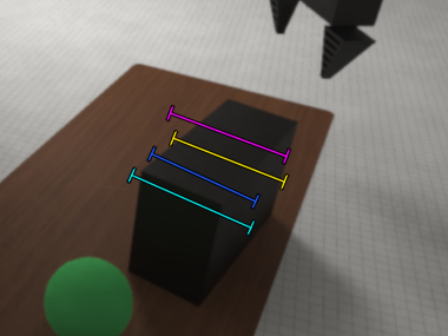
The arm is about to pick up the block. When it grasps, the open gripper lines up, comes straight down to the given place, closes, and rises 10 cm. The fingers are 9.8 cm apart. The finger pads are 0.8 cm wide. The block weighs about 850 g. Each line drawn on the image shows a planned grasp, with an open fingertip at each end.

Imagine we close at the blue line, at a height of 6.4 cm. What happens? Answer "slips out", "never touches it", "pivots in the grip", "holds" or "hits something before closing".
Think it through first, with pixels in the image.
Open fingertips: [151, 153] and [255, 201]
Way in: clear.
The fingers overlap it by 3.4 cm from their tips.
Width at the pads: 6.3 cm
Once gripped, the pads press on it head-on.
Weight: about 850 g
Center of mass: [214, 195], 0.5 cm horizontally from the middle of where it's gripped
The pads can hold that.
Answer: holds
